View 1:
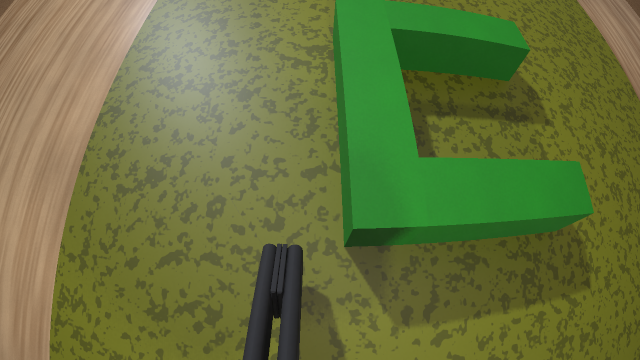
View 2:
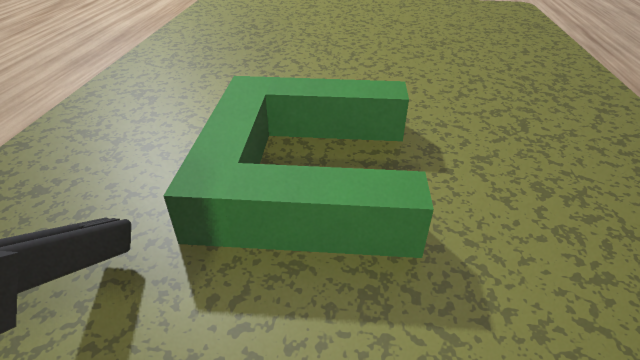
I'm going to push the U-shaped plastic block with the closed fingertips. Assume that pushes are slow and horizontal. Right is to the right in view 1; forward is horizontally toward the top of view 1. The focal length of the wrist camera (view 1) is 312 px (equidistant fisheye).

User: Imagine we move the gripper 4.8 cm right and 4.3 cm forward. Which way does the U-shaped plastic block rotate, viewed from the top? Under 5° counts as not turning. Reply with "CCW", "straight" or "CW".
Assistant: CCW

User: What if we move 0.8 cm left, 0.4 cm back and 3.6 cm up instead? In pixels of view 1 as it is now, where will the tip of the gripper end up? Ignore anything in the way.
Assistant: (234, 246)
